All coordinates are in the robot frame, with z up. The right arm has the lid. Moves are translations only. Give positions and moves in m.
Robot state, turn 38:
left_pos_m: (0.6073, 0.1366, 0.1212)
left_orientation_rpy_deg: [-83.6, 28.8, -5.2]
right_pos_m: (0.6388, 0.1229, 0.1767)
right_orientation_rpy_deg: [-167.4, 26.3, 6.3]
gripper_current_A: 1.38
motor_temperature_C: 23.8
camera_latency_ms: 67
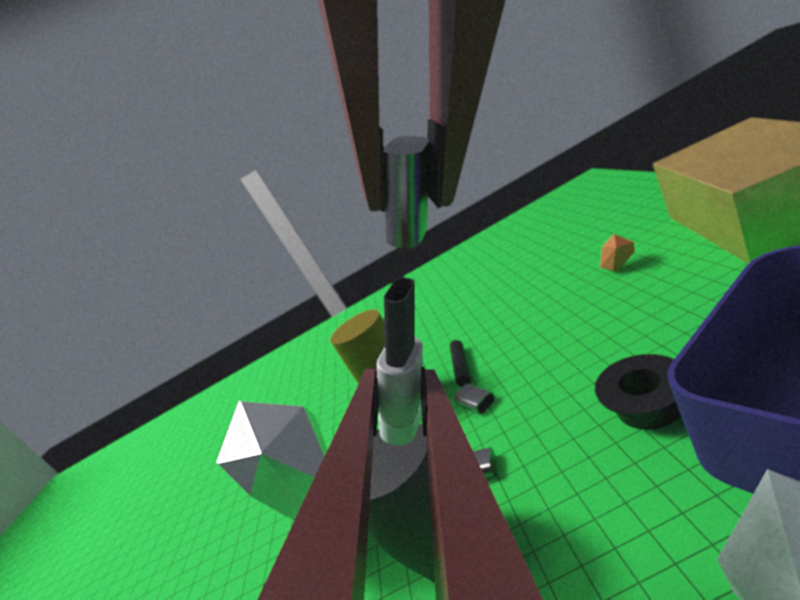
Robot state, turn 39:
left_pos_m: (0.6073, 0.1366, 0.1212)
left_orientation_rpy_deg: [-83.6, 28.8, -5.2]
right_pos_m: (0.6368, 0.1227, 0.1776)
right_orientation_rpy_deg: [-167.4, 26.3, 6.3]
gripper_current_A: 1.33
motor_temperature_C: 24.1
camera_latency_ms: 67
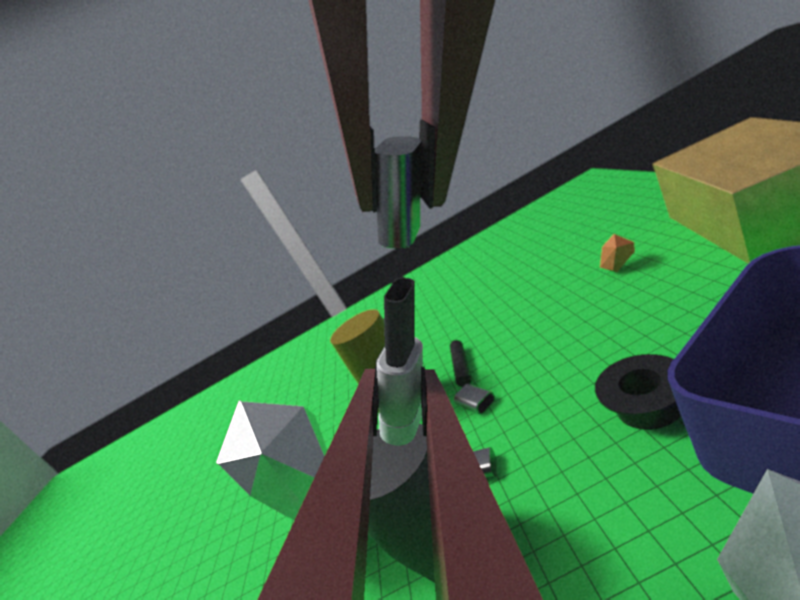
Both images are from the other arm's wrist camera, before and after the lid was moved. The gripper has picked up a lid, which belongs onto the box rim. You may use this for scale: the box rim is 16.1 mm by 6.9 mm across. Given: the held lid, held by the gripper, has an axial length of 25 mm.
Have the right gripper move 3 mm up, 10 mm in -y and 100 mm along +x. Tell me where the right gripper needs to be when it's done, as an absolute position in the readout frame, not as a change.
(0.7368, 0.1127, 0.1806)
